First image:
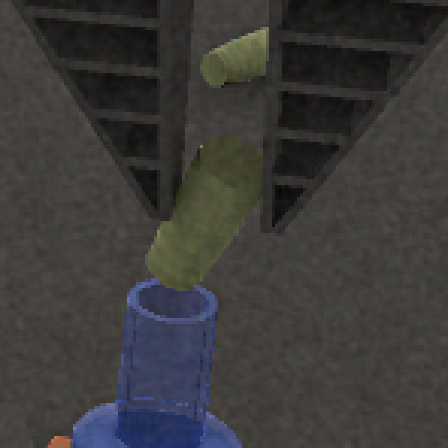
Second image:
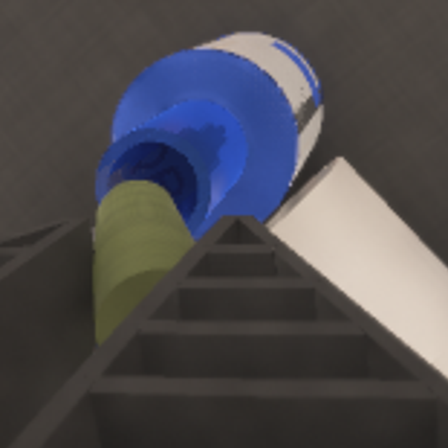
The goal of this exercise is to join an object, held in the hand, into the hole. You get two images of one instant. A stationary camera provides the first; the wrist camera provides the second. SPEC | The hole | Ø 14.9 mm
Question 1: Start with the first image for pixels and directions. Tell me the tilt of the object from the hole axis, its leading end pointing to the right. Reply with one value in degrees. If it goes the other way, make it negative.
-18
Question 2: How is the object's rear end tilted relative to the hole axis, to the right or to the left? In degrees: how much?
right, 18°
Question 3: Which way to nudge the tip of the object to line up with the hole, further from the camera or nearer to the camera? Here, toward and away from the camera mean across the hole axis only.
further
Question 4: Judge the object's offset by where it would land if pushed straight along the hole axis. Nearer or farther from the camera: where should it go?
farther
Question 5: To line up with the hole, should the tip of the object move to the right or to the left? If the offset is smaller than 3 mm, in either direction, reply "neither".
neither
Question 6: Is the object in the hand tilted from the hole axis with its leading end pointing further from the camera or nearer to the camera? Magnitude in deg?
further, 14°
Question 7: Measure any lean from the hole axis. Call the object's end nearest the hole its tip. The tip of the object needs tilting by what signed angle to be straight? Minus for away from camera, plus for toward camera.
+14°
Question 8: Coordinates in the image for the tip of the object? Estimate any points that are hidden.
(173, 268)
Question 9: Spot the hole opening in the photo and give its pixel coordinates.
(172, 300)
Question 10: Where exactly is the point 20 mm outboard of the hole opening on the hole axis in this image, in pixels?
(182, 216)
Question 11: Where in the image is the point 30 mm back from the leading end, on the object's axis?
(232, 169)
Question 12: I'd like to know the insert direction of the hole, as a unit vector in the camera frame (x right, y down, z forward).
[-0.02, 0.90, 0.44]
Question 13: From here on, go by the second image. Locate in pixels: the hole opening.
(152, 188)
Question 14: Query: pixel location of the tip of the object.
(136, 217)
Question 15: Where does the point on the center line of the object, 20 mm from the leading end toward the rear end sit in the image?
(149, 281)
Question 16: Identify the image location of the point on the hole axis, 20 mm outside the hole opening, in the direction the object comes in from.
(114, 222)
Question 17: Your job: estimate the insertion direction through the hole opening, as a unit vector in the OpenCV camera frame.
[-0.04, -0.31, 0.95]
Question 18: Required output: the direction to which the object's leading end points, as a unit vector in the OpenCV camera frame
[-0.37, -0.47, 0.80]
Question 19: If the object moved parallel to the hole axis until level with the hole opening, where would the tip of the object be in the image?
(151, 203)
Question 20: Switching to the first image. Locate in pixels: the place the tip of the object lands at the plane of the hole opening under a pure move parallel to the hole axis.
(169, 305)
